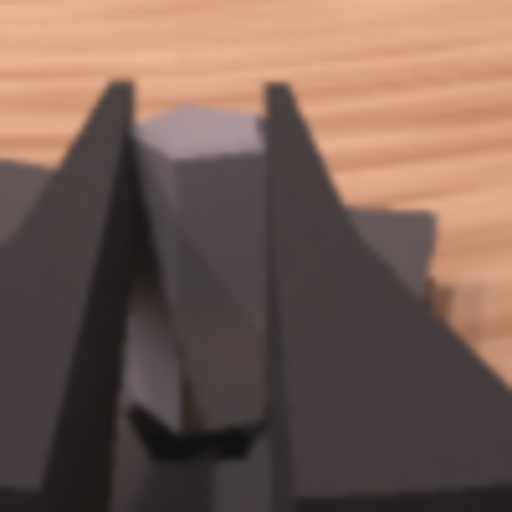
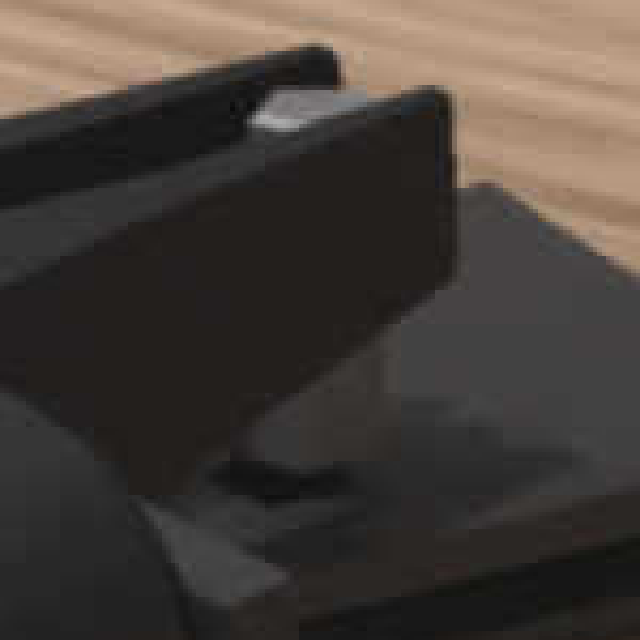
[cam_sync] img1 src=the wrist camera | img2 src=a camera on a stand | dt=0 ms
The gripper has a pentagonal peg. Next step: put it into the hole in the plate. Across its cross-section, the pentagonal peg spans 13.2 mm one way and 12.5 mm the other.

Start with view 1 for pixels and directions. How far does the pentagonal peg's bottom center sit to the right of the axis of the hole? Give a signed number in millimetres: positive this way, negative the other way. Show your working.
Bottom at (204, 403), hole at (198, 423)
Gap along the axis ≈ 1.6 mm
Pushed straight in, it lands at (204, 415)
Its miss has a component of 6.5 px to the right
Scale that way ≈ 10.46 px/mm
Offset = 6.5 / 10.46 = 0.6 mm
Answer: 0.6
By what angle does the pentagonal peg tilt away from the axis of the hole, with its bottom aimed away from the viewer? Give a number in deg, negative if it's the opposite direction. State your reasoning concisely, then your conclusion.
Bottom at (204, 403)
30 mm back along its center line: (202, 135)
If it were straight, that would be at (201, 147)
The difference has a component of 13.2 px away from the viewer
At about 4.85 px/mm, that's 13.2 / 4.85 = 2.7 mm
Its upper end leans asin(2.7 / 30) = 5° that way, so its bottom points toward the viewer
Answer: -5
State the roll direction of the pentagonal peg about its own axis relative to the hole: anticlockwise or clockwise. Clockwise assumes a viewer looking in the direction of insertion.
Anticlockwise
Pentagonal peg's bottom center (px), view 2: (298, 450)
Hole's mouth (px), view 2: (283, 469)
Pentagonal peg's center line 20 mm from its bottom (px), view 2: (316, 232)
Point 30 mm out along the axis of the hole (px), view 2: (284, 146)
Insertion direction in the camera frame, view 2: [0.07, 0.82, 0.57]
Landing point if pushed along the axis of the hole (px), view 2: (298, 467)
